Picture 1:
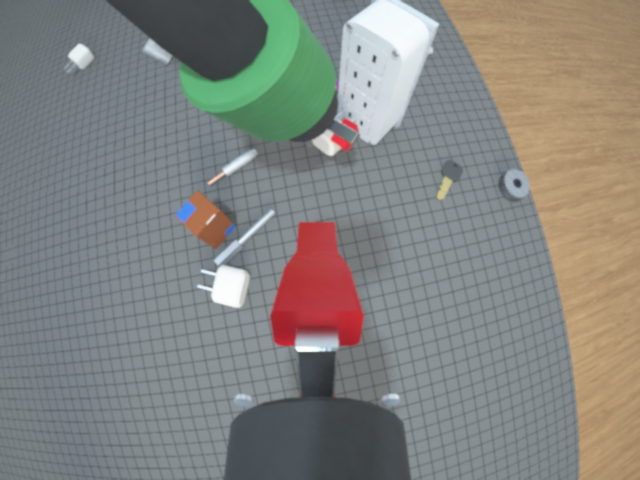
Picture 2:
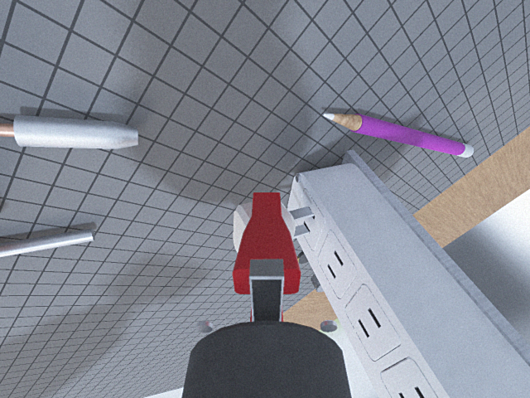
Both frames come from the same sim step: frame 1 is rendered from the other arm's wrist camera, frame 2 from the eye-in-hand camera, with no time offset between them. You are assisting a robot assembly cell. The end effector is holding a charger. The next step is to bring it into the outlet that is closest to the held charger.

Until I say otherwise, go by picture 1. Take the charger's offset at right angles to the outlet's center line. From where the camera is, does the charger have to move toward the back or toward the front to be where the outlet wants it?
back
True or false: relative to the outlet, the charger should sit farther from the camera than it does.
True
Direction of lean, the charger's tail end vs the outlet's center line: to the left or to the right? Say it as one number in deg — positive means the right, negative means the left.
-6
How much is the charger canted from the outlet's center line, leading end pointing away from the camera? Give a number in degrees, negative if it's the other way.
+3
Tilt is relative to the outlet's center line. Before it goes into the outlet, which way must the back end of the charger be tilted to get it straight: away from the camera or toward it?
The back end must be tilted 3° away from the camera.
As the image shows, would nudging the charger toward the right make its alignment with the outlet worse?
No
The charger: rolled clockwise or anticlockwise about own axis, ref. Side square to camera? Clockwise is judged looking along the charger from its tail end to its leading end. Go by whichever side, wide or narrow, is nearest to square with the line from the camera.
Anticlockwise
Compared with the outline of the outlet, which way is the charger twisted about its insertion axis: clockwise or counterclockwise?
It's twisted counterclockwise.
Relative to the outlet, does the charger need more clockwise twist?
Yes.
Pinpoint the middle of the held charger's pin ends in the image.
[350, 116]
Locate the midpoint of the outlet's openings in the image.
[355, 118]
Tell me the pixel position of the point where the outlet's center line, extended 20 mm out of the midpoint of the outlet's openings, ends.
[340, 133]
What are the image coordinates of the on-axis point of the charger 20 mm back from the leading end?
[334, 129]
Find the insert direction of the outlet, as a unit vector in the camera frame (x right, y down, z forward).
[0.65, -0.74, 0.16]
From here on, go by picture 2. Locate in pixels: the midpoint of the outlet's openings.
[308, 220]
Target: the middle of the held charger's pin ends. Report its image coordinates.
[308, 220]
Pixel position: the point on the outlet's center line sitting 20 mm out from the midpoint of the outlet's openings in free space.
[275, 229]
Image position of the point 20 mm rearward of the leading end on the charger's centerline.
[275, 229]
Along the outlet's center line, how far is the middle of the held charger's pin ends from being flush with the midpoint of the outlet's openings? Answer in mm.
2.4 mm
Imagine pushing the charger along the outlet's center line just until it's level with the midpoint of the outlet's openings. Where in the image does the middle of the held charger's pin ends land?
[312, 219]
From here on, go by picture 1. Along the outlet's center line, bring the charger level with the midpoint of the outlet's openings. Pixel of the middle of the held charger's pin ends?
[352, 114]
